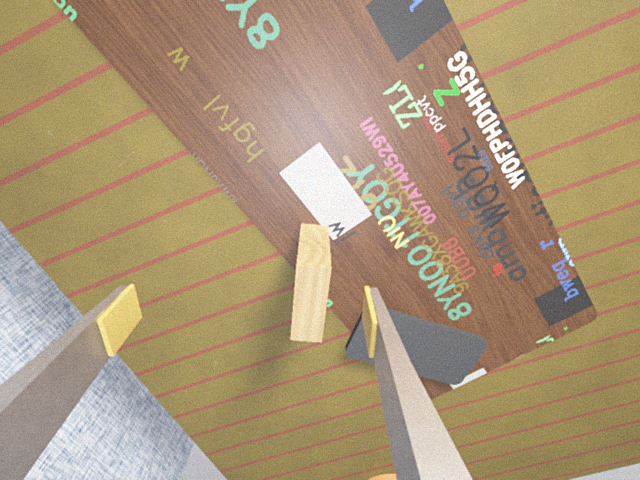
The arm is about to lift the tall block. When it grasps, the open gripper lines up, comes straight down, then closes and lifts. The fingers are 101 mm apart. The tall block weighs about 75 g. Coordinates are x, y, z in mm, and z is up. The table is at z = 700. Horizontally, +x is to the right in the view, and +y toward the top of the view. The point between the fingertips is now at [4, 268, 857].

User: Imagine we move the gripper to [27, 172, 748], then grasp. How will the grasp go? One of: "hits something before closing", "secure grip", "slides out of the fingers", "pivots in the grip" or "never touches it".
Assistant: secure grip

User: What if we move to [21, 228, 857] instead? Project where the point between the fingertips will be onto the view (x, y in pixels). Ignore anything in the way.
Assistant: [291, 368]

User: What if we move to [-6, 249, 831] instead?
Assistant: [245, 303]
